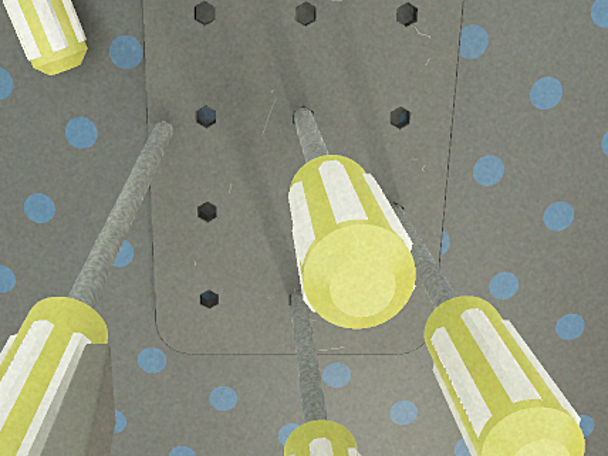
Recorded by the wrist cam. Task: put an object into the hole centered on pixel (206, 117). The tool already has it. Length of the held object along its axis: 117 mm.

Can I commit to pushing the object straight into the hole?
No. Swing the object's rear end 7.0° right and 14.7° up in the image, pivoting on its tip. Move the object 10.3 mm right and 2.4 mm up in the image. Then slide it straight in.

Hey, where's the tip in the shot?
(164, 128)

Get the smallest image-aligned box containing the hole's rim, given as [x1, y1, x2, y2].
[196, 106, 215, 127]

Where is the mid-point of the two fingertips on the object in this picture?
(36, 385)

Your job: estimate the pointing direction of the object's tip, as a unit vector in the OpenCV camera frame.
[0.11, -0.57, 0.82]

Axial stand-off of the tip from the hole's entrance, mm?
Hard to tell when looking along the axis: about 0 to 10 mm. A side view would settle it.

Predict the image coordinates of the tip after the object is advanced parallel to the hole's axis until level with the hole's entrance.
(165, 126)
